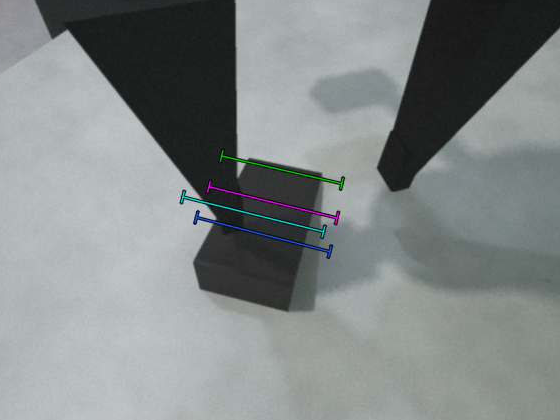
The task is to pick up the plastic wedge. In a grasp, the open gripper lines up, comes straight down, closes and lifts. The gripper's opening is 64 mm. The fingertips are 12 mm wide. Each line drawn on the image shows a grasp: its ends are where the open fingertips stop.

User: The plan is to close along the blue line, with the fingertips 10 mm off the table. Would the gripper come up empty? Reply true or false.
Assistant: false
